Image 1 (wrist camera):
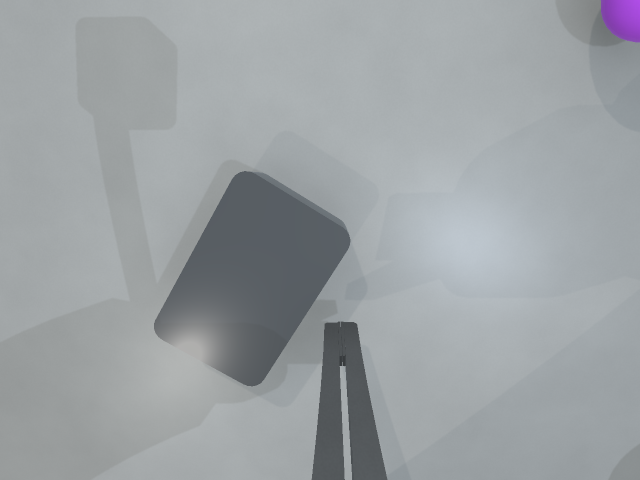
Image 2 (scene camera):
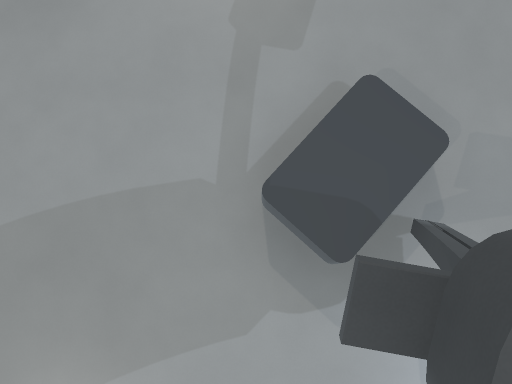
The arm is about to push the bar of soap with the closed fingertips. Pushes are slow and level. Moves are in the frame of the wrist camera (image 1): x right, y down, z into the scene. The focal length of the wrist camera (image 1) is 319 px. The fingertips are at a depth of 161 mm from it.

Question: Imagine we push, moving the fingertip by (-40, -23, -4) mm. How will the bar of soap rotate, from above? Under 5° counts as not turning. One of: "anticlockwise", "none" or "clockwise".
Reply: none
